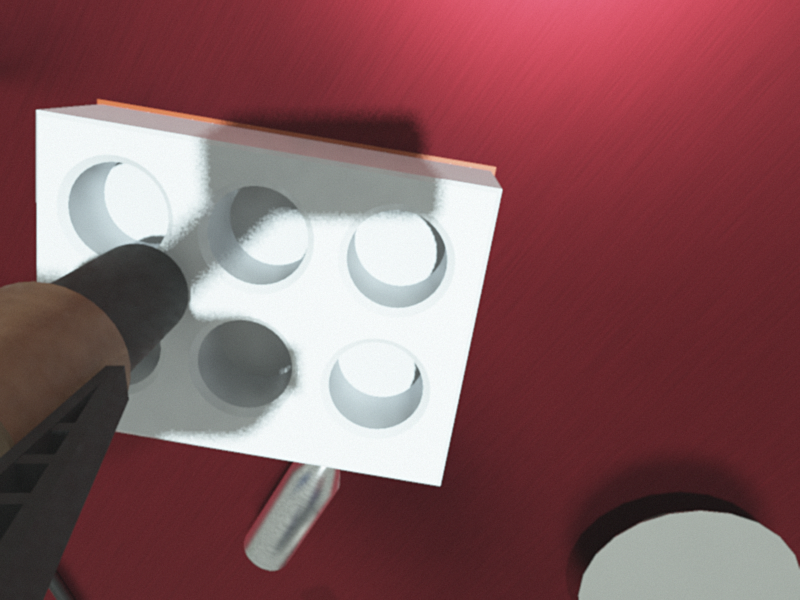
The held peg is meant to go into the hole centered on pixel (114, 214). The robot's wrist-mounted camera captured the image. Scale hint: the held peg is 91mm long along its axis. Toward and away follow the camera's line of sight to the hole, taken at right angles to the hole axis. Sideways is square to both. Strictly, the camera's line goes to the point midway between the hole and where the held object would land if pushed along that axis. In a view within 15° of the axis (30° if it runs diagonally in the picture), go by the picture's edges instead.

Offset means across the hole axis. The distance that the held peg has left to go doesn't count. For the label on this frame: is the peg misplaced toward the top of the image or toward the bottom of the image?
Bottom
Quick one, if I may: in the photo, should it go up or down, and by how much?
Up, 19.9 mm
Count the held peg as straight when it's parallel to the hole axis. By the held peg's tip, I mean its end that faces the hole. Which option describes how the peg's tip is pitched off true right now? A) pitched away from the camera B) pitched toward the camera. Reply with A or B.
A
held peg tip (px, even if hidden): x=142, y=288
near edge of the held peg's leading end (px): x=176, y=269
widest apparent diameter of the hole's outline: 108 px
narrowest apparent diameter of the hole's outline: 94 px
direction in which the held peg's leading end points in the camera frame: [0.01, -0.30, 0.95]
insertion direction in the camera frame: [0.05, -0.31, 0.95]
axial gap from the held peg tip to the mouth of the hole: 2.5 mm
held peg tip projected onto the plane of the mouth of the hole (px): x=146, y=286
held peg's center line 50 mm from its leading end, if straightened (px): x=40, y=363
